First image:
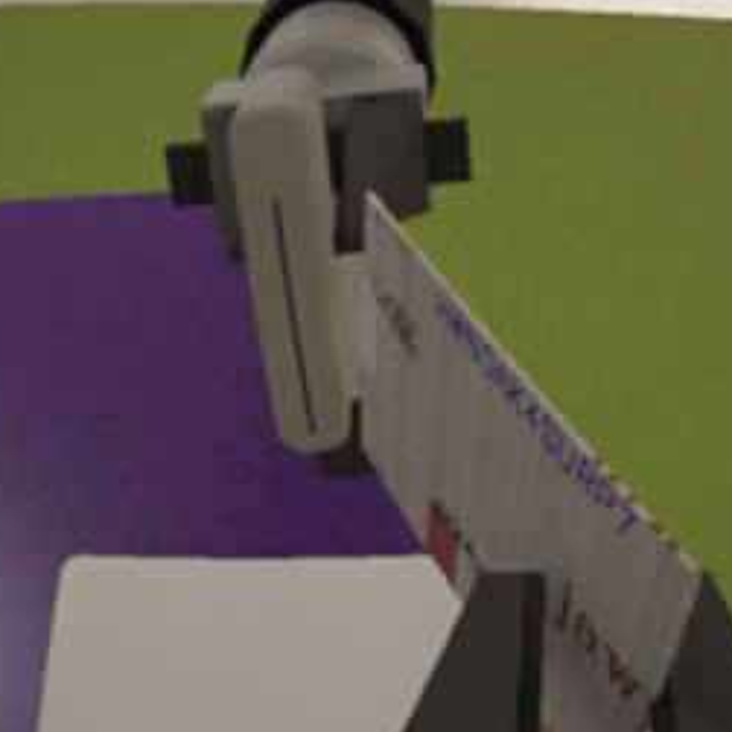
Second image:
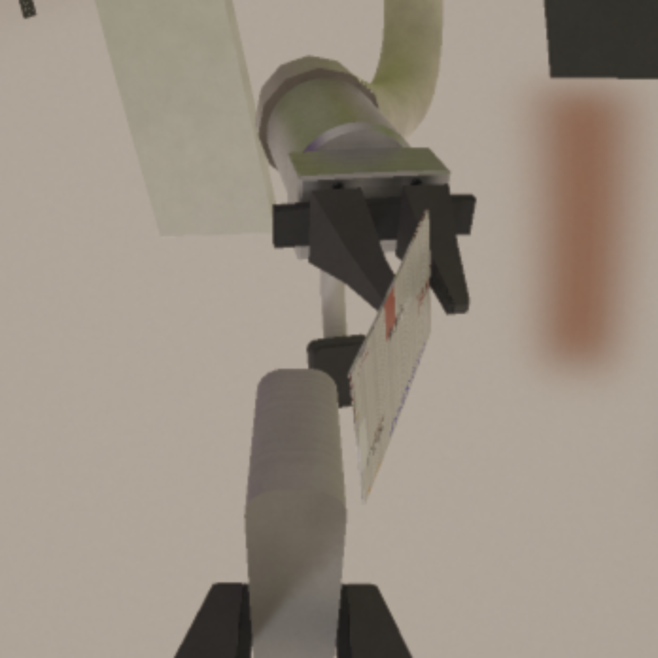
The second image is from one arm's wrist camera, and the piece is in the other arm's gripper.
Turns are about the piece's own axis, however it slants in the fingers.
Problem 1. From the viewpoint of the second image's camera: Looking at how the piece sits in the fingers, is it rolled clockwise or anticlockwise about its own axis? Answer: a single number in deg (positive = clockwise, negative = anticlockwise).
-10
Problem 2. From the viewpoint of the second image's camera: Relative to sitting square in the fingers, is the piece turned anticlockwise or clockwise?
Anticlockwise
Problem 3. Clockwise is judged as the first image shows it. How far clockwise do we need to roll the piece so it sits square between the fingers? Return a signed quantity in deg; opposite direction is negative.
-10
